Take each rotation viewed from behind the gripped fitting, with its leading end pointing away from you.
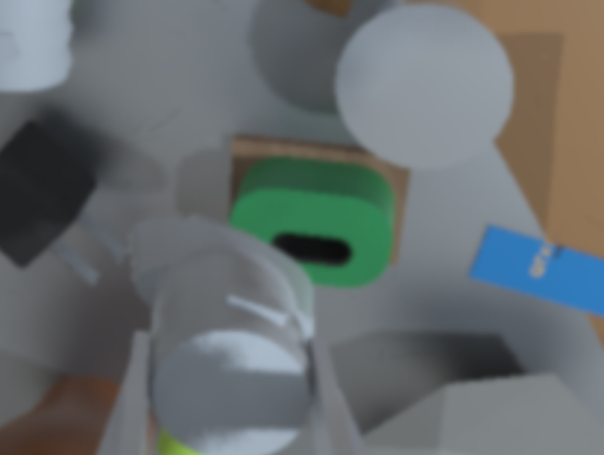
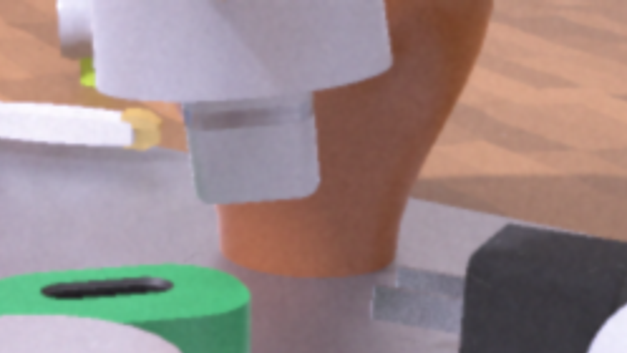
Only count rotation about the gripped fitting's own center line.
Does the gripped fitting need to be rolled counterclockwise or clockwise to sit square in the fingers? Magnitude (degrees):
counterclockwise, 18 degrees
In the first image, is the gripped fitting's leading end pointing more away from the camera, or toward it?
away
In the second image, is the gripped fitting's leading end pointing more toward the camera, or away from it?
away
